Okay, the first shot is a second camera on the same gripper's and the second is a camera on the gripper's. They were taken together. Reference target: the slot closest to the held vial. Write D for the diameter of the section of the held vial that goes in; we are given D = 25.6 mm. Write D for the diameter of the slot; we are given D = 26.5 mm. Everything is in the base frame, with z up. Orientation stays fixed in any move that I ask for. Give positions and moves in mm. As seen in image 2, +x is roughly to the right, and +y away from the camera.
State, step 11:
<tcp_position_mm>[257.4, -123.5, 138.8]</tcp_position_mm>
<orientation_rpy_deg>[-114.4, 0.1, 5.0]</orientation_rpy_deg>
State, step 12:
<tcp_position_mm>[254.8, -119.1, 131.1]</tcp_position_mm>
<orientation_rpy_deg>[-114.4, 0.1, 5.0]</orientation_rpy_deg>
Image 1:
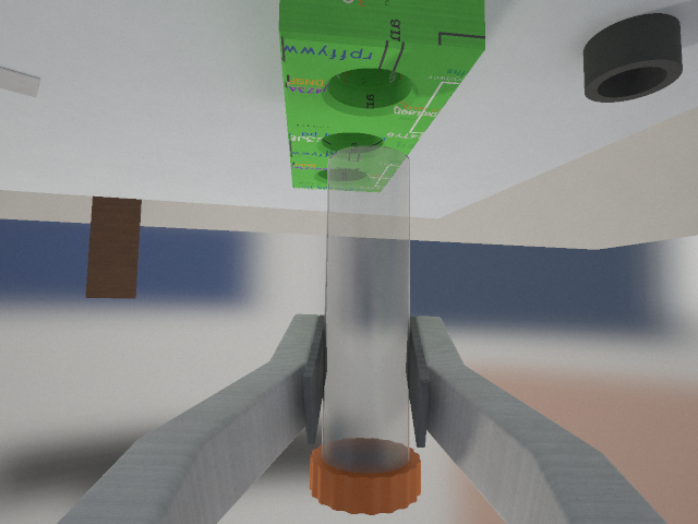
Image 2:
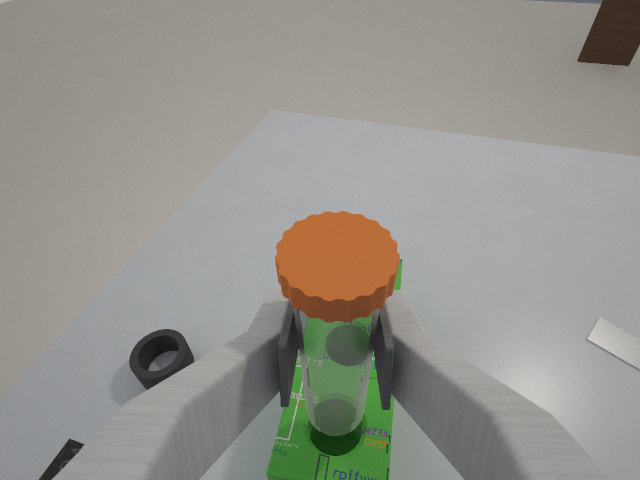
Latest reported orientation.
[-114.4, 0.1, 5.0]
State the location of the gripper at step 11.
[257.4, -123.5, 138.8]
